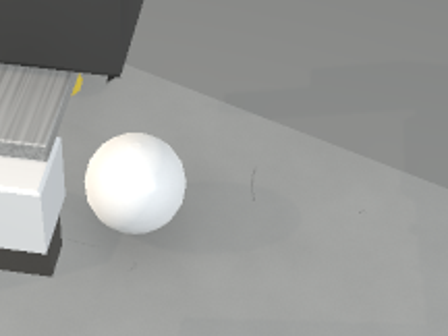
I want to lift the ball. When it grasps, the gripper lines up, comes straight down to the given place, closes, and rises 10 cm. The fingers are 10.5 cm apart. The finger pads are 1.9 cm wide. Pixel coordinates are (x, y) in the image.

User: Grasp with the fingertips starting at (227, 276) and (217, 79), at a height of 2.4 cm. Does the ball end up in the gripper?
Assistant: No
